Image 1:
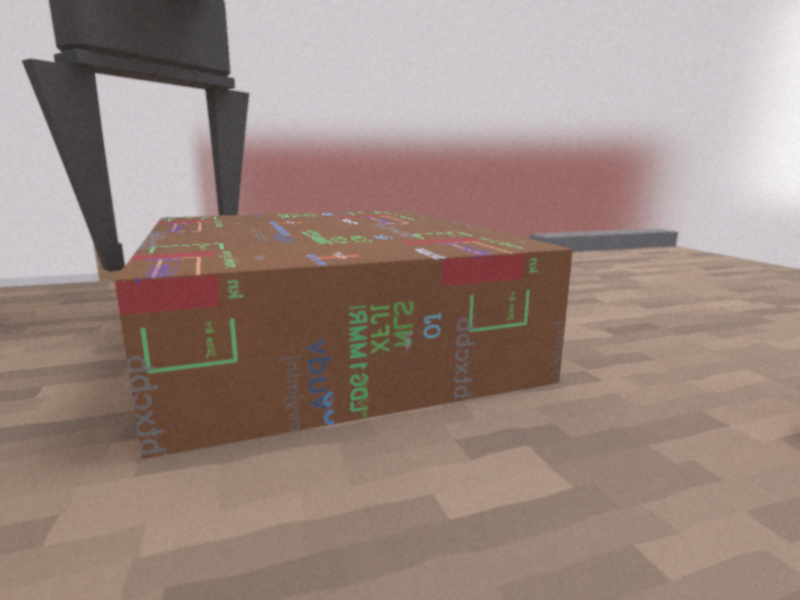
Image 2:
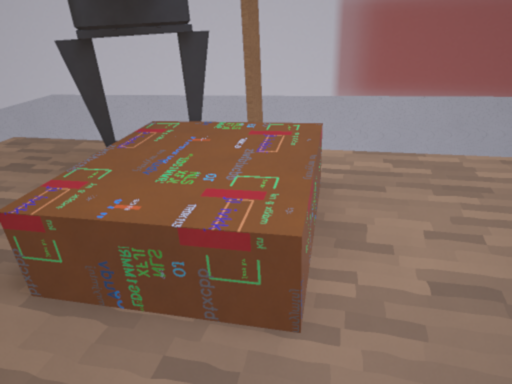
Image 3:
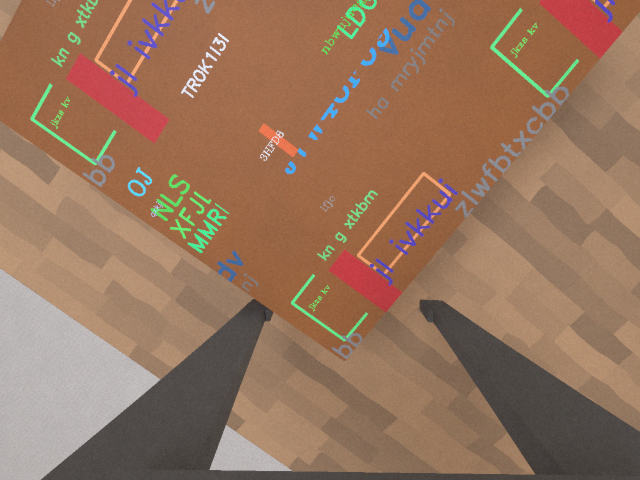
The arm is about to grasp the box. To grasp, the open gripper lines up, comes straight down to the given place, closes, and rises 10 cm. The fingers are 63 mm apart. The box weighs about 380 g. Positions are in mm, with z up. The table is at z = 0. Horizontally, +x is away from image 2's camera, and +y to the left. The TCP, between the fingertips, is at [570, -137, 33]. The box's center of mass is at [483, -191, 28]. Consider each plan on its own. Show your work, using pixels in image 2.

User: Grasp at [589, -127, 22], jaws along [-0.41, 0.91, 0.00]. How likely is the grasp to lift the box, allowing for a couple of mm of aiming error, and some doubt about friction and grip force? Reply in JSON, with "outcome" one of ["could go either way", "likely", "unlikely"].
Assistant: Open fingertips: [121, 160] and [185, 148]
Their height above the table: 22 mm
Way in: clear.
Between the pads: nothing. They close 5 mm to the side of it.
Answer: {"outcome": "unlikely"}

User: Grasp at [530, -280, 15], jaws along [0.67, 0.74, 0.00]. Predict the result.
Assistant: Open fingertips: [288, 170] and [352, 188]
Their height above the table: 15 mm
Way in: a finger hits the box at [287, 124].
Answer: A finger hits the box on the way in.
